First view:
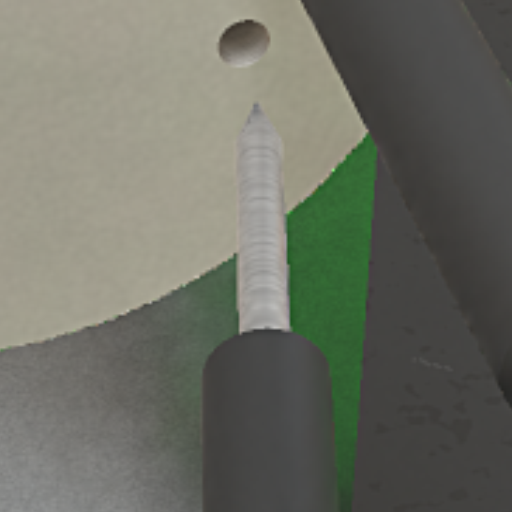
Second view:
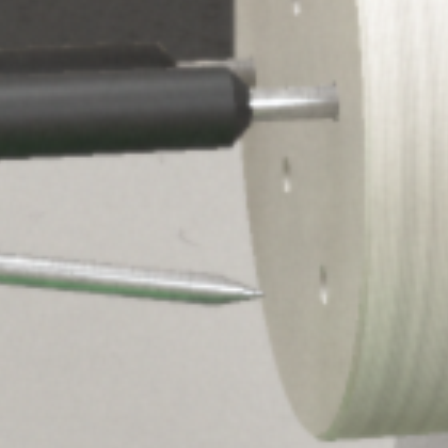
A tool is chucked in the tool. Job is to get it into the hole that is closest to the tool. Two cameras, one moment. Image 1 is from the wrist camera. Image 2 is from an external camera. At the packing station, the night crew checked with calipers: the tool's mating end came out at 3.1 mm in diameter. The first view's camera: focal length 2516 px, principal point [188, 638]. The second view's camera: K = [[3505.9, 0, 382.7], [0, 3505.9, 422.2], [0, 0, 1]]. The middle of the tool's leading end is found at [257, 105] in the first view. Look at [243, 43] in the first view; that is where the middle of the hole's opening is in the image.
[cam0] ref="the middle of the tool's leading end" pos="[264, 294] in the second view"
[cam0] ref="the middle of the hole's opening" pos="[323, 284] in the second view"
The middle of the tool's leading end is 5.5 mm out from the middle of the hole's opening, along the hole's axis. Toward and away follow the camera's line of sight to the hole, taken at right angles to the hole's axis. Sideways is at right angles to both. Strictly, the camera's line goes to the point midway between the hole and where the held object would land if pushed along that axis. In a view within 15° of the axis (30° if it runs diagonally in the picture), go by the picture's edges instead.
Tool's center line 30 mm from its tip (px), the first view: [267, 398]
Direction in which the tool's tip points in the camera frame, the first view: [0.00, -0.71, 0.70]
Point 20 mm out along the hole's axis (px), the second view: [112, 297]
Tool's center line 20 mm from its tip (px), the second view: [53, 273]
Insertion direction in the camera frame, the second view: [0.98, -0.07, 0.20]
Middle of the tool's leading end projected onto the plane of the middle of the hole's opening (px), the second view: [321, 291]
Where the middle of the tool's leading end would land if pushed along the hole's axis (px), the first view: [235, 59]
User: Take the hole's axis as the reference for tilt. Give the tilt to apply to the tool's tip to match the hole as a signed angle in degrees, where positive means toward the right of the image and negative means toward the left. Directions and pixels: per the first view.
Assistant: -13°
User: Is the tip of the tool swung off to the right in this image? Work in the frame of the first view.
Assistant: Yes.
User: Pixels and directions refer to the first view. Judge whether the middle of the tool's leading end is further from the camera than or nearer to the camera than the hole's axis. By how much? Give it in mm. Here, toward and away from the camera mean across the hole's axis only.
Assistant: Further, 0.8 mm
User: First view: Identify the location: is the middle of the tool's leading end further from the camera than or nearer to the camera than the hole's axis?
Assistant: Further
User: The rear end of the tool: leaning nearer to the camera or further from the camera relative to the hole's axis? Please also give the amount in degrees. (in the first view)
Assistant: Nearer, 7°
